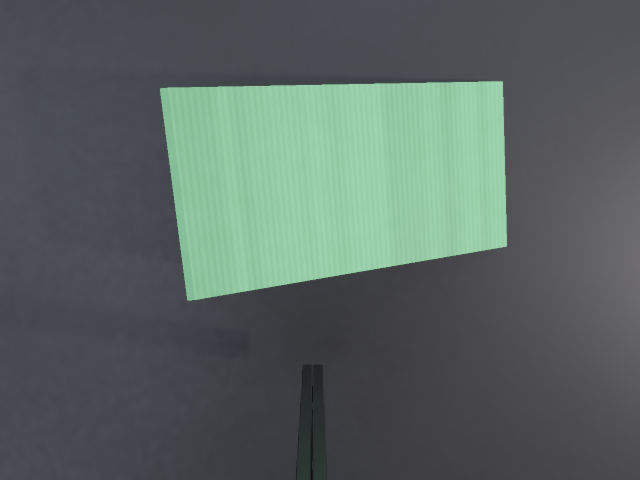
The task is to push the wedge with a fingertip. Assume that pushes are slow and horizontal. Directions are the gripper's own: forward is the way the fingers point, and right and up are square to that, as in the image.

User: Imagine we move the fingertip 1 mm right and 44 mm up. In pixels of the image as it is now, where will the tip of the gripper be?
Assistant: (313, 242)

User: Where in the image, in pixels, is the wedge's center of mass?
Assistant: (312, 183)

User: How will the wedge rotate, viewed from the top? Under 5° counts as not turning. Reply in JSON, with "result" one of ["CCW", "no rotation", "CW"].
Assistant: {"result": "no rotation"}
